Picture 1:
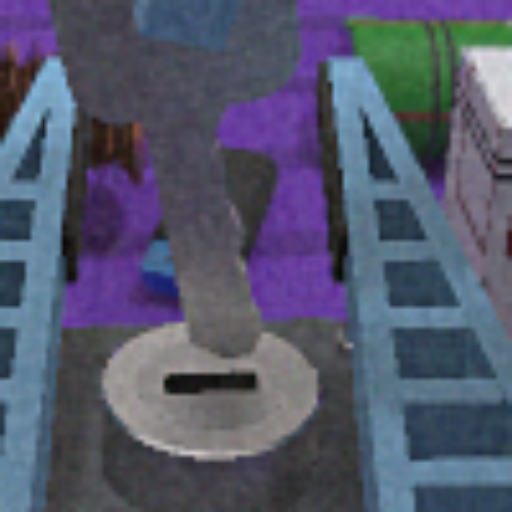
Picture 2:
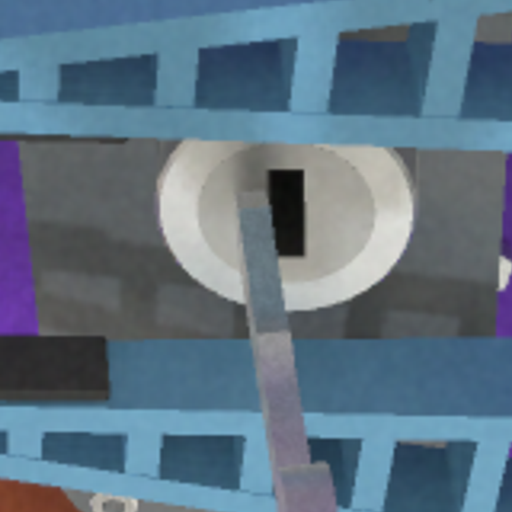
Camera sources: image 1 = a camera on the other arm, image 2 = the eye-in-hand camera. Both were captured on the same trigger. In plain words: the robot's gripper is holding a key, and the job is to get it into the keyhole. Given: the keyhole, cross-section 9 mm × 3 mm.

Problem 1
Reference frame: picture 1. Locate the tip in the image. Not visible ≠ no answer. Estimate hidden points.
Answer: x=236, y=347
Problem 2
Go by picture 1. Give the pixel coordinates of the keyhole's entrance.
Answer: x=211, y=383
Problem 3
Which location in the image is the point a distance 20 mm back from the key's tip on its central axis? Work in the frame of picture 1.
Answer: x=207, y=191
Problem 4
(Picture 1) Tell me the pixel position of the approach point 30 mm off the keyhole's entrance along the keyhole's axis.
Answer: x=224, y=103
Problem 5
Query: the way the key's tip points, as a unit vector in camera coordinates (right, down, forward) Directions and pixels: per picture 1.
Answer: [0.14, 0.79, 0.60]
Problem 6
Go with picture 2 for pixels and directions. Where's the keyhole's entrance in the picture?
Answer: x=286, y=213
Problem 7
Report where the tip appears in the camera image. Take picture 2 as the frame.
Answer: x=249, y=202
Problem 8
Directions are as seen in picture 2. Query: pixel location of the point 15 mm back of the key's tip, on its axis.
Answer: x=273, y=351
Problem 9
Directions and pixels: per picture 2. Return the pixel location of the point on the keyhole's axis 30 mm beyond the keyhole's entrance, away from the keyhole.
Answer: x=277, y=471
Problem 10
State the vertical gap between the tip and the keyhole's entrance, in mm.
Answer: 2.0
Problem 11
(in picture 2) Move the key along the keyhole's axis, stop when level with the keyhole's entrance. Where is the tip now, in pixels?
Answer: x=250, y=186
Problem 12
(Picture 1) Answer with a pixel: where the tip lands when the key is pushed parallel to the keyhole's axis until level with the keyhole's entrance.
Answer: x=235, y=364
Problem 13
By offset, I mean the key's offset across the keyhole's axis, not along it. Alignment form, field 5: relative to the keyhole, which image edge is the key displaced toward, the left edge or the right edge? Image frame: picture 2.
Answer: Left edge
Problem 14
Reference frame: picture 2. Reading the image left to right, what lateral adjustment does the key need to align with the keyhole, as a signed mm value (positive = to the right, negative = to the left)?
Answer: +3.0 mm
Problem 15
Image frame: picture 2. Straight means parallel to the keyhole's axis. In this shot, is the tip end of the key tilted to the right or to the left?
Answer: It's tilted to the left.
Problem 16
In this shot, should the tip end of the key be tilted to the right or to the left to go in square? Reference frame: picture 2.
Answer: It should be tilted to the right.
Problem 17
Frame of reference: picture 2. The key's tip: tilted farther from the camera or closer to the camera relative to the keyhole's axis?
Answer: Closer
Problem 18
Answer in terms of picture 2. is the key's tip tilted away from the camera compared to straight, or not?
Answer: no
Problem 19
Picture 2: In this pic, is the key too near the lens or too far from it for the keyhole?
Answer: Too near
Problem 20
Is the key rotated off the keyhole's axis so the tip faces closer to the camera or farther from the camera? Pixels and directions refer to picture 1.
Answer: Farther
